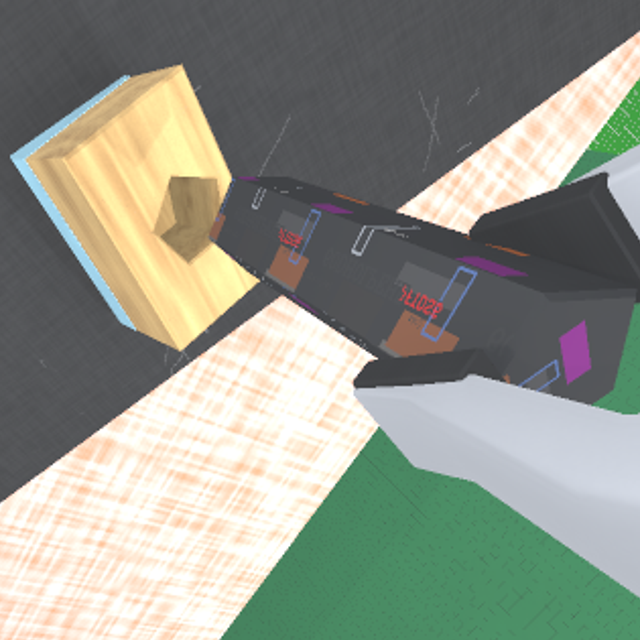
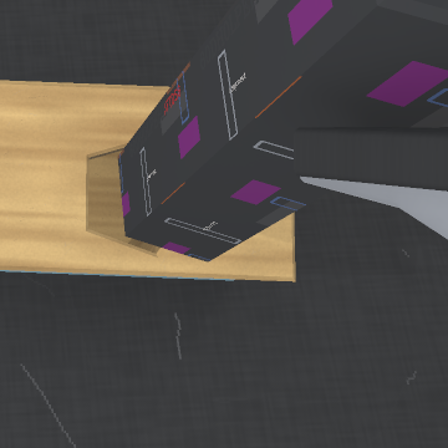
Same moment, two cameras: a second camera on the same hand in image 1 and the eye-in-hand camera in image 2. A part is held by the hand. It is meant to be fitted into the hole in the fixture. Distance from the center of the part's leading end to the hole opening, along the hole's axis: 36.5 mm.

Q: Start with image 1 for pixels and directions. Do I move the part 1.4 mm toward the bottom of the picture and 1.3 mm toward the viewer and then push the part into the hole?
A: No. Tilt the part's tail end 9° toward the top of the picture and 10° away from the viewer, pivoting on its tip. Twist it 2° clockwise, as seen from its tail end. Then make that move, and guide it straight in.
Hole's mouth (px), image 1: (193, 216)
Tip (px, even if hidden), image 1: (253, 220)
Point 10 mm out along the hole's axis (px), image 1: (207, 218)
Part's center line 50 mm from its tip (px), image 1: (332, 259)
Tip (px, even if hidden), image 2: (176, 197)
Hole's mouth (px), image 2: (138, 194)
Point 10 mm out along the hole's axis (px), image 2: (147, 193)
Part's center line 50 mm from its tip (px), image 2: (250, 131)
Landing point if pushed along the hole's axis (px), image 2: (138, 201)
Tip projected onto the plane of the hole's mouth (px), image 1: (196, 213)
